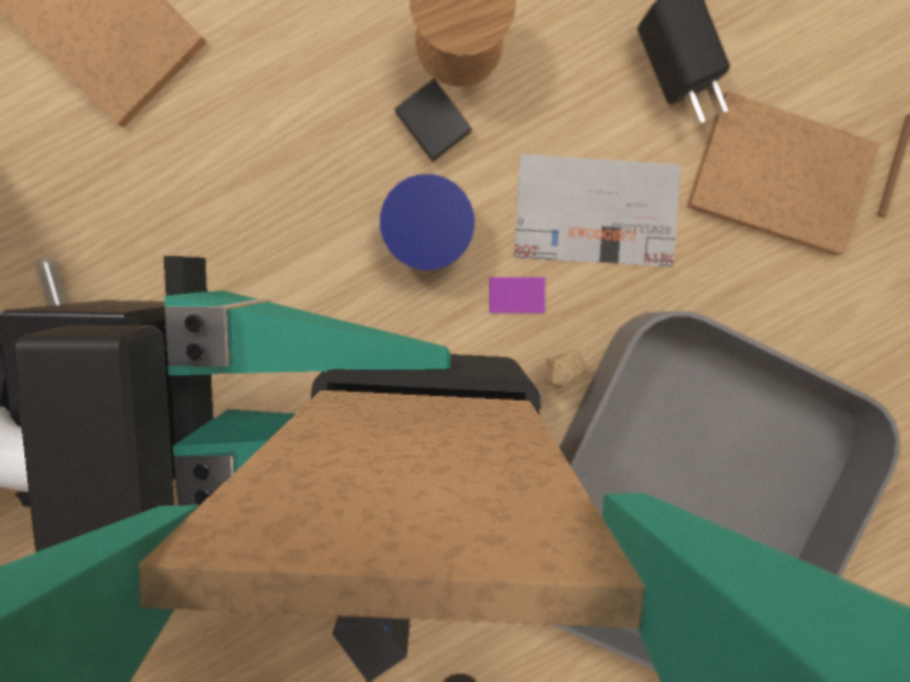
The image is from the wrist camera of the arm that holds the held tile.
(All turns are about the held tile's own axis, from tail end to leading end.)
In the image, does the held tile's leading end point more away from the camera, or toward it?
away
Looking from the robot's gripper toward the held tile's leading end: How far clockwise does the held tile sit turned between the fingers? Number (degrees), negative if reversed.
4
